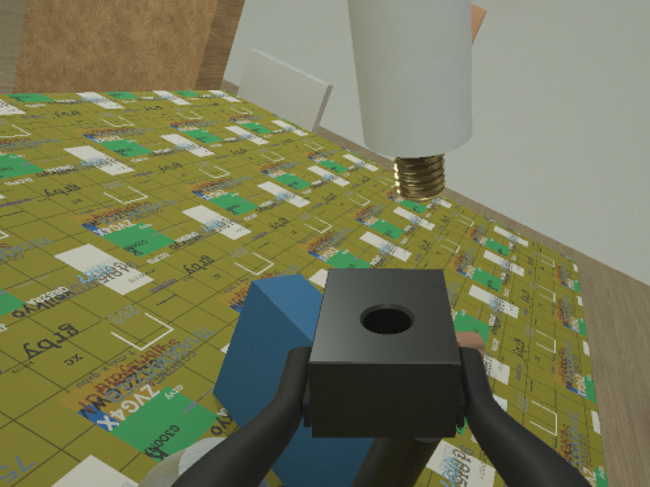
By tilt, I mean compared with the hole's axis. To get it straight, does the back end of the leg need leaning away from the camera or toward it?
Away from the camera
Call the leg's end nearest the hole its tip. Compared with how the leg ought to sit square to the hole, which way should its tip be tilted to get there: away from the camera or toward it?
Toward it
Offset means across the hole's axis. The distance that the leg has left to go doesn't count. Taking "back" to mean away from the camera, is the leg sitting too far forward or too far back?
too far back
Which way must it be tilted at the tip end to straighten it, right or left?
left
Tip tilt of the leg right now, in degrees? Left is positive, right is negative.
-5°
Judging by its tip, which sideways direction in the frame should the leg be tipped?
Left
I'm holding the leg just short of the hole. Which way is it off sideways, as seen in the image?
Right.
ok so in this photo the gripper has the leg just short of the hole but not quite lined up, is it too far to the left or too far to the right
too far to the right
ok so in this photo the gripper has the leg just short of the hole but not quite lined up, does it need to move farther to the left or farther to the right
farther to the left
